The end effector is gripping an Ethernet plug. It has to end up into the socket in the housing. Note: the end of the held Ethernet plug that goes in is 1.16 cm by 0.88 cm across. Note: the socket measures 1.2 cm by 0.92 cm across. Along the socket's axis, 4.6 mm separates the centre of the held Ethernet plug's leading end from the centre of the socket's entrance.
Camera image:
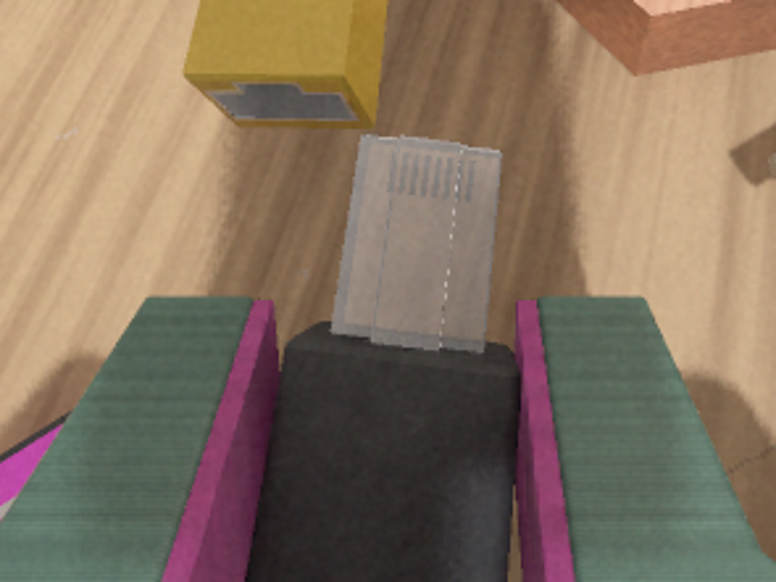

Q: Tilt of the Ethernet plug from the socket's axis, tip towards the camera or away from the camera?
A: Towards

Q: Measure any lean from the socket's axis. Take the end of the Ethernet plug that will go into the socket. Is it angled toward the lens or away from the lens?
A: Toward the lens

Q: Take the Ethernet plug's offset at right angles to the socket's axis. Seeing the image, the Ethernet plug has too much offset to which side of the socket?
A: The right

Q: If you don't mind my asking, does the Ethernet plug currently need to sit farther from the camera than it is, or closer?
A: farther

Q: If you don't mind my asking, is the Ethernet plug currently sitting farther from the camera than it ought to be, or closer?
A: closer

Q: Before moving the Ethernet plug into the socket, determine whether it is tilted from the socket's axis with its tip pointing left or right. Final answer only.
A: Right

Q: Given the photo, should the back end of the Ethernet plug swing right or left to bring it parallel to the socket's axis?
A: Right

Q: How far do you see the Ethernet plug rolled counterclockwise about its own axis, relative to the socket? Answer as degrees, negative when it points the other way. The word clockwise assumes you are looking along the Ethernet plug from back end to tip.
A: -5.8
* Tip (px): (433, 146)
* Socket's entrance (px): (284, 106)
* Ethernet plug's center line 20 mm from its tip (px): (400, 413)
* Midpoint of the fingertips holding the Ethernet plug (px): (397, 371)
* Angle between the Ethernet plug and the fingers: 51.7°
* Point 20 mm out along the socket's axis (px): (245, 343)
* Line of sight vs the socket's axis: 71.8°
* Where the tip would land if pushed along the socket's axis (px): (436, 94)
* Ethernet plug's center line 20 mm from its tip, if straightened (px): (416, 421)
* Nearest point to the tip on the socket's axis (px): (276, 154)
